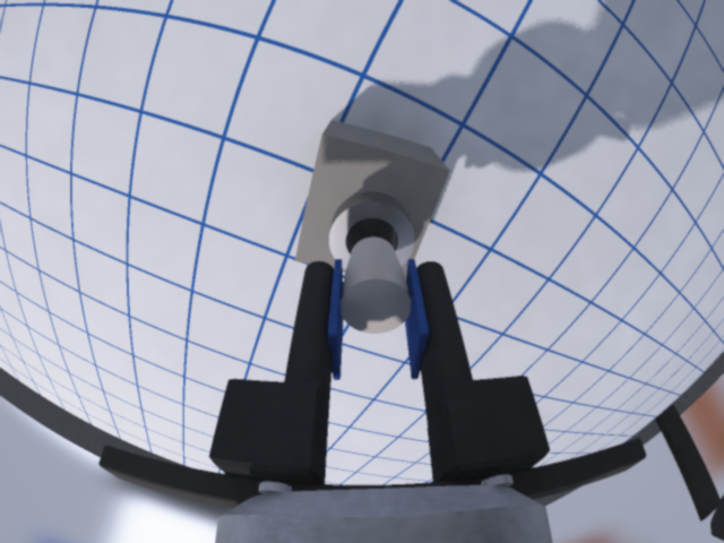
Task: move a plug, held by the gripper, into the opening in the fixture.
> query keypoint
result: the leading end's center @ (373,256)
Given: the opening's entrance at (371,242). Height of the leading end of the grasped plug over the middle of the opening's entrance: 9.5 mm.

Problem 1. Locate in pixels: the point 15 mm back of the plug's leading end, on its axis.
(374,281)
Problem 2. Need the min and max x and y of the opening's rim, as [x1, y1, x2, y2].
[345, 218, 398, 264]
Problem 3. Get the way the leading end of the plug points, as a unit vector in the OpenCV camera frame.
[0.00, -0.56, 0.83]
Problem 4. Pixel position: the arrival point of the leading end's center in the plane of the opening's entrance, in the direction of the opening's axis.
(372,243)
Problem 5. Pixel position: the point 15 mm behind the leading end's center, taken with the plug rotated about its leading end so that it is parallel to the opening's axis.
(374,281)
